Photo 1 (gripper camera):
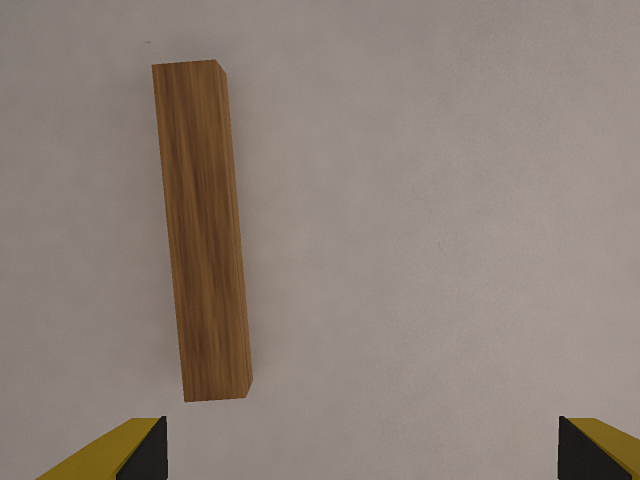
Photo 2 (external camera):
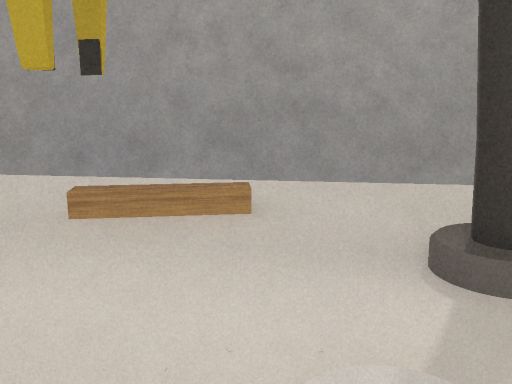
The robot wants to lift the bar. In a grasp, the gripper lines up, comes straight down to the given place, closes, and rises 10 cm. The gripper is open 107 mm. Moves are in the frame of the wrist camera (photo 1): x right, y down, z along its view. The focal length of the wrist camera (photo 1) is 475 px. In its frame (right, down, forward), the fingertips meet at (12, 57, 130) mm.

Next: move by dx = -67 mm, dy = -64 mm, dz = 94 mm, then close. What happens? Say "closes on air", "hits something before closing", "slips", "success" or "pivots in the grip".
closes on air

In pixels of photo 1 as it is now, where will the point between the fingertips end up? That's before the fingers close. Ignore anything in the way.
(202, 225)

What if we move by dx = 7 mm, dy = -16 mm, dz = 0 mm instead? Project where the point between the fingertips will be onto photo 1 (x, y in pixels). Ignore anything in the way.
(385, 388)

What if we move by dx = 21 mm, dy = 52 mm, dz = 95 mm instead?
(387, 469)

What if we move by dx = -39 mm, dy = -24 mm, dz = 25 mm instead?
(235, 340)

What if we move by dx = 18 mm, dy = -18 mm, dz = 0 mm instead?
(428, 382)
